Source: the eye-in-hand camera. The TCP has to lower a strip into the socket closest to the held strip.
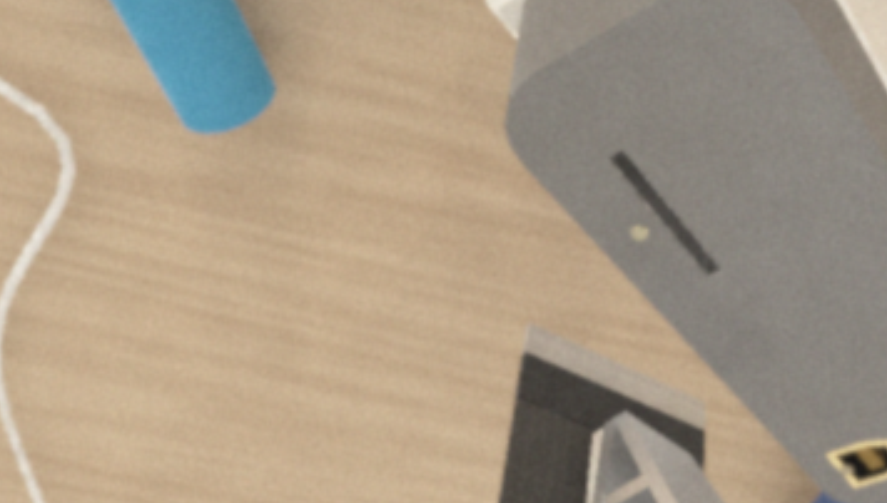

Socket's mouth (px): [668, 218]
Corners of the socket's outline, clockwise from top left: [609, 159], [622, 152], [721, 271], [708, 277]
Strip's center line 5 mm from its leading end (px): [615, 401]
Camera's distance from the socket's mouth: 13.4 cm
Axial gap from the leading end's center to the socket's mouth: 24.9 mm
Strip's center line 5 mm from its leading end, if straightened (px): [616, 403]
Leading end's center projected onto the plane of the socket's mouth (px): [625, 205]
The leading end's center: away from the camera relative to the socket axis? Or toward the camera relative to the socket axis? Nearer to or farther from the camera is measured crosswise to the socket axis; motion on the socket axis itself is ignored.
Toward
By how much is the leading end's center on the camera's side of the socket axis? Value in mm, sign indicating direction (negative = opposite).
1.9
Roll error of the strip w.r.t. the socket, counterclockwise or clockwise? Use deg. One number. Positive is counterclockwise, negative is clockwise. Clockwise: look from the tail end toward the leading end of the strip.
26
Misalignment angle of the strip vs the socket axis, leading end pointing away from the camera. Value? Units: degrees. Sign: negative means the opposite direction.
3
